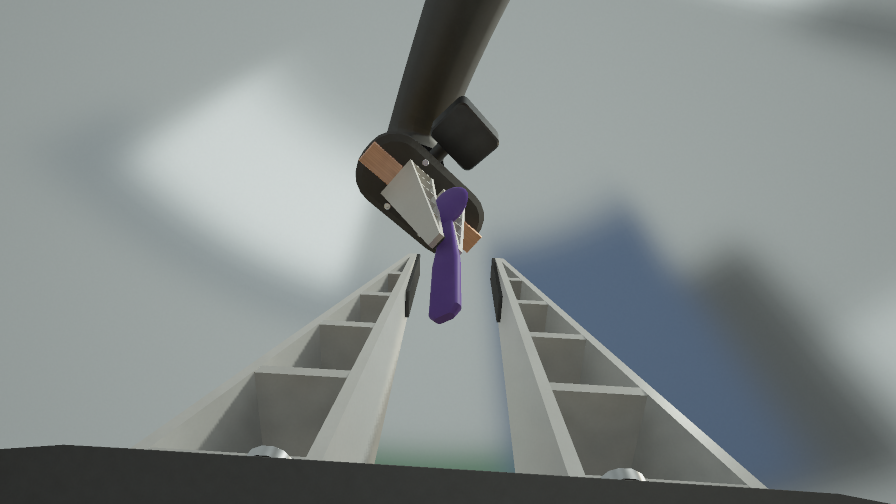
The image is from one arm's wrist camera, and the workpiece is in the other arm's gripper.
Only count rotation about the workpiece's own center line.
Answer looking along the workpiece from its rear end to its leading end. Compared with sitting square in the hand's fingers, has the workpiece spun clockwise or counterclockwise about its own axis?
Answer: counterclockwise
